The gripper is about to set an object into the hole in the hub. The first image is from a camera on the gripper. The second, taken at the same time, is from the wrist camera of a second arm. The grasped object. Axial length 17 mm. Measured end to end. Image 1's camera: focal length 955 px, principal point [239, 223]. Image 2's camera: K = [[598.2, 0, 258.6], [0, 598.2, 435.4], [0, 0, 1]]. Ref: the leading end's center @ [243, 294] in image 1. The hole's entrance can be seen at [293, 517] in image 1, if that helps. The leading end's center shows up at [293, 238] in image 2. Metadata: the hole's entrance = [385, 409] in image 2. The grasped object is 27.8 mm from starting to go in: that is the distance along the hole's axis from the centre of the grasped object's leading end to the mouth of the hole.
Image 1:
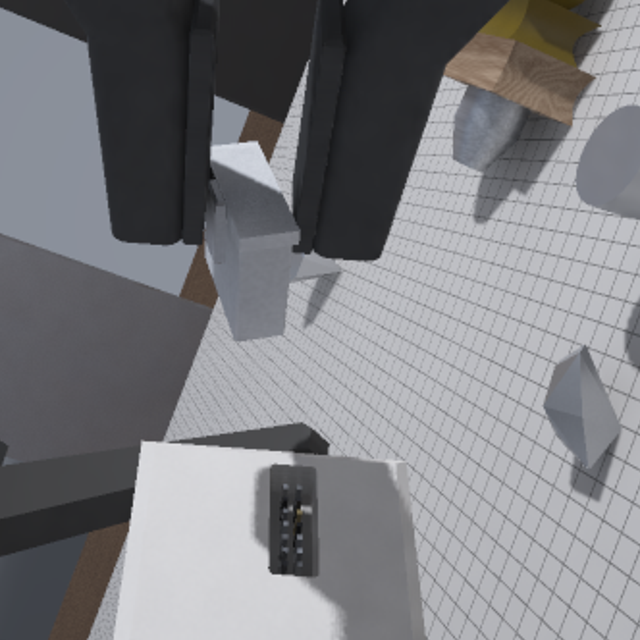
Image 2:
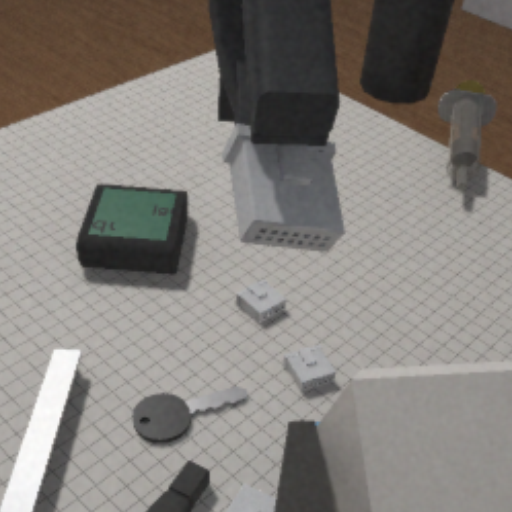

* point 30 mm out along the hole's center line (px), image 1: [321, 375]
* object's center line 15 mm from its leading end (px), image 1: [248, 203]
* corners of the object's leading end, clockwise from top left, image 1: [204, 256], [250, 250], [285, 336], [234, 344]
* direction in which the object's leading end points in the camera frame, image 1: [-0.04, 0.78, 0.62]
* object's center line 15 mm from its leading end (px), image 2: [280, 160]
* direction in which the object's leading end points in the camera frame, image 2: [0.13, 0.97, -0.22]
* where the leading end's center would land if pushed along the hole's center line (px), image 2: [314, 396]
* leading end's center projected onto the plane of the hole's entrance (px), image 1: [229, 426]

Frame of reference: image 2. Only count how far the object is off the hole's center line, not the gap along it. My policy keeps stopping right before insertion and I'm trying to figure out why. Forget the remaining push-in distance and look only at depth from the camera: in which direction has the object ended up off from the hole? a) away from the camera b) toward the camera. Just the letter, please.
b

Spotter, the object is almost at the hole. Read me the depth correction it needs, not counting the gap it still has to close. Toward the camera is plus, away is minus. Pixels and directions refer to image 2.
-13.6 mm

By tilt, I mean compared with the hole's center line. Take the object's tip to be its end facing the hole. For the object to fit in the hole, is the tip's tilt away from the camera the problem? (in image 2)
Yes

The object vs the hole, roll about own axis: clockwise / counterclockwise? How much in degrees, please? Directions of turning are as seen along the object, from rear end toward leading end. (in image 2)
counterclockwise, 17°

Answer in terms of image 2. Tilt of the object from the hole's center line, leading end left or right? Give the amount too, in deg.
right, 1°

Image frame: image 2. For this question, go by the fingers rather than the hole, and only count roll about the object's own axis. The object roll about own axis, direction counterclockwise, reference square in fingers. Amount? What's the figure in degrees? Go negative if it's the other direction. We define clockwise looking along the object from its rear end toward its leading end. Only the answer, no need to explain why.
17

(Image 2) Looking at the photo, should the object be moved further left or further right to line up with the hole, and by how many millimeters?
Further right, 11.0 mm

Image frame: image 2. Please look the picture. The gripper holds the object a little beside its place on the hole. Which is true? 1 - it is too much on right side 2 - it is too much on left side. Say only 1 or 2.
2
